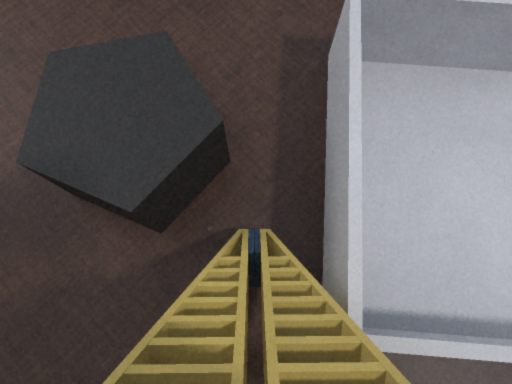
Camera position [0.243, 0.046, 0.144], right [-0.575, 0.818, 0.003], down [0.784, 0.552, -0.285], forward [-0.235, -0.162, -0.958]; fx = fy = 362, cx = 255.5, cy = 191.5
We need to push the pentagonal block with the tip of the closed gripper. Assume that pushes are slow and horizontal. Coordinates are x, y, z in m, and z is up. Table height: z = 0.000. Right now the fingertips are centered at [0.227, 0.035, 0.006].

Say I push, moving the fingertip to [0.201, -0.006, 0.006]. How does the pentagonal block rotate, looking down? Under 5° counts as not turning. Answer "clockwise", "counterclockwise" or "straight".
counterclockwise
